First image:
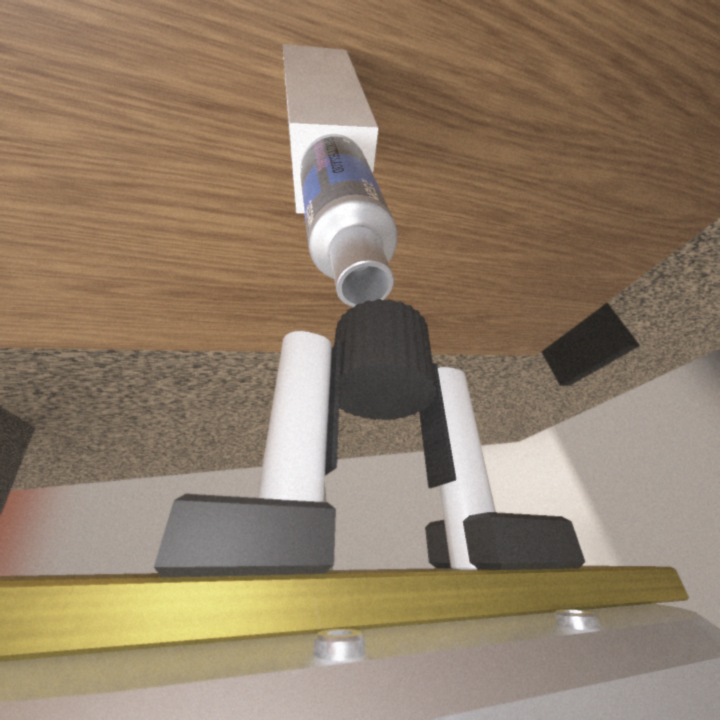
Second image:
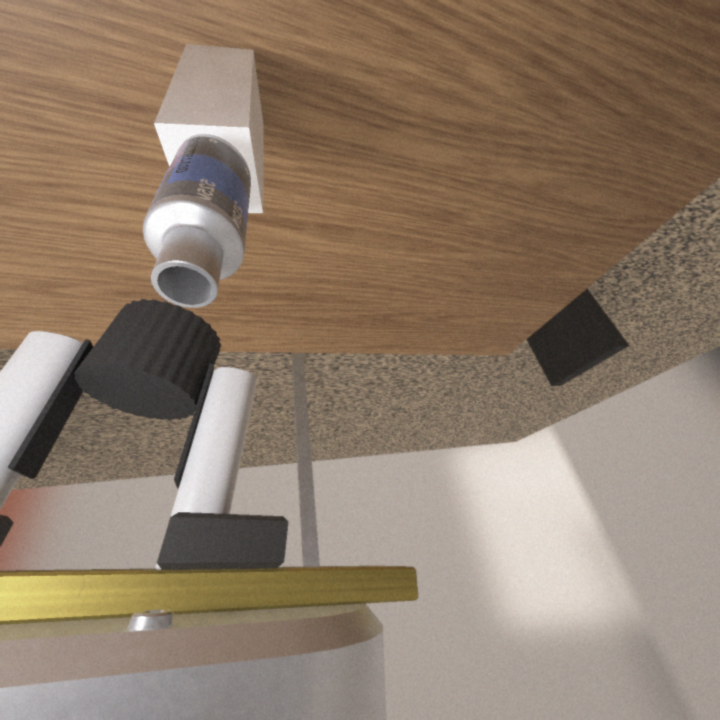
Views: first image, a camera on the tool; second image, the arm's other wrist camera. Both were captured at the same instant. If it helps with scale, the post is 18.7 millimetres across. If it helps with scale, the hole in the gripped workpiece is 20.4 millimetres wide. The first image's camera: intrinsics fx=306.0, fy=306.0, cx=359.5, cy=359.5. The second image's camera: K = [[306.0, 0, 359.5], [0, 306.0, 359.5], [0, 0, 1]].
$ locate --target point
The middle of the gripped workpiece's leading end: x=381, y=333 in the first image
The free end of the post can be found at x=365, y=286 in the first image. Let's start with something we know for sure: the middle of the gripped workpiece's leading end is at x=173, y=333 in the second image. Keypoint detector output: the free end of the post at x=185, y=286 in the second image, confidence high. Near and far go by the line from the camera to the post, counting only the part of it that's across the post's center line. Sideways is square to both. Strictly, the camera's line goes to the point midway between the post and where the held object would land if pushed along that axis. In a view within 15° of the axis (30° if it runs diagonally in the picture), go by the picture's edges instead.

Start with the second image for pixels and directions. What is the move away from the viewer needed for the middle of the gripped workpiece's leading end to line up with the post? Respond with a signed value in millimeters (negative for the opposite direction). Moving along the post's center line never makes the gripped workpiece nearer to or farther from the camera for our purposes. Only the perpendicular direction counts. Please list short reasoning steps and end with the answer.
The second image: leading end at x=173, y=333, post at x=185, y=286
The first image: leading end at x=381, y=333, post at x=365, y=286
Let g be the gap along the axis, d the offset away from the second image's camera, and s the offset to the right in the second image
s ≈ 0.0 mm
In the second image it looks 13.4 mm out along the axis: 0.66 g + 0.75 d = 13.4
In the first image it looks 0.7 mm across the axis (right is positive): -0.72 d + 0.69 s = 0.7
Solving: g = 21.4 mm, d = -1.0 mm
Final answer: +1.0
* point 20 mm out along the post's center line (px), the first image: x=378, y=332
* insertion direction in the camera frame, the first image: [-0.17, -0.79, 0.59]
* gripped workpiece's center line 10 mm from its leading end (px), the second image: x=157, y=363
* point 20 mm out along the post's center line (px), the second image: x=173, y=332
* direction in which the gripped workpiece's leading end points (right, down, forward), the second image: [0.03, -0.79, 0.61]
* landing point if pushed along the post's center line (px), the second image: x=186, y=284
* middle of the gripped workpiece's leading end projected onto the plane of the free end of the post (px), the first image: x=367, y=284
